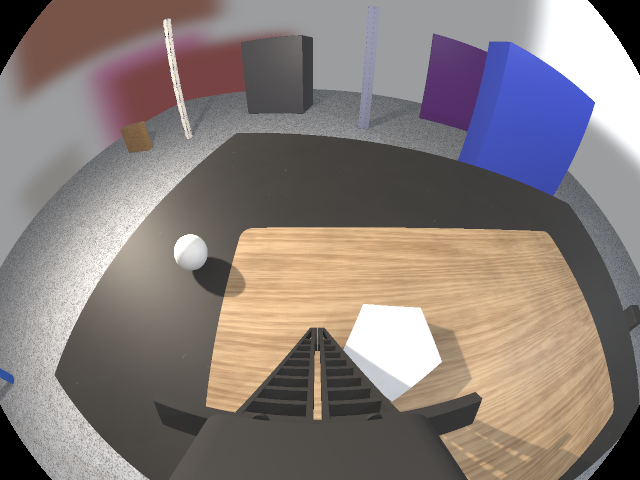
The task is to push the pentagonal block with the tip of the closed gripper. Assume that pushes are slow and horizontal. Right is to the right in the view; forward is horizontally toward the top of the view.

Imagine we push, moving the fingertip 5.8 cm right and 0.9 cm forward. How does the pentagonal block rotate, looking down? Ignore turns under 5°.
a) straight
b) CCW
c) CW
c

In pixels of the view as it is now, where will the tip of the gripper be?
(391, 316)

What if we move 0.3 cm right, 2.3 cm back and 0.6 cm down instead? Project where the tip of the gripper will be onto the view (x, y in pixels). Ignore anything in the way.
(321, 361)

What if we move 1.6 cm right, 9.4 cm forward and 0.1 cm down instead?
(334, 237)
